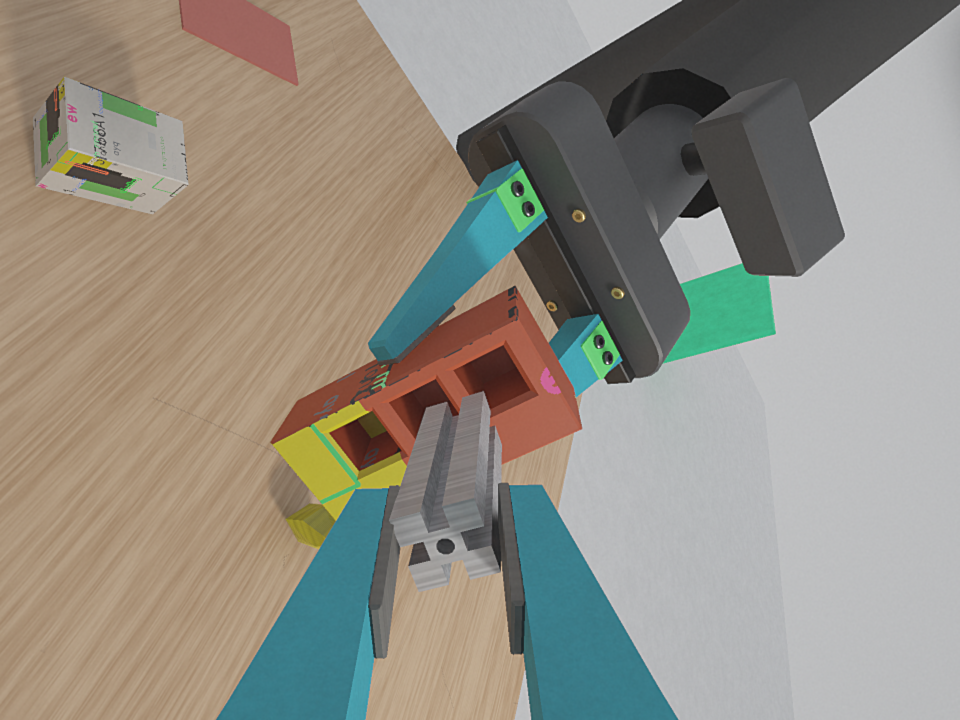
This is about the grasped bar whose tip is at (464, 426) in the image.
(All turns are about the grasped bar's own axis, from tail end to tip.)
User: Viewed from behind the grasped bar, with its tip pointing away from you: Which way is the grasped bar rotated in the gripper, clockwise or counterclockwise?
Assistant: counterclockwise
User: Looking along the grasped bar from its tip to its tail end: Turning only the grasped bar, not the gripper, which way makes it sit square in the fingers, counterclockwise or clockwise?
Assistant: counterclockwise
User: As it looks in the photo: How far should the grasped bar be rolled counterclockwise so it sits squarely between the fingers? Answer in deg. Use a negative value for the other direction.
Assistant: -17
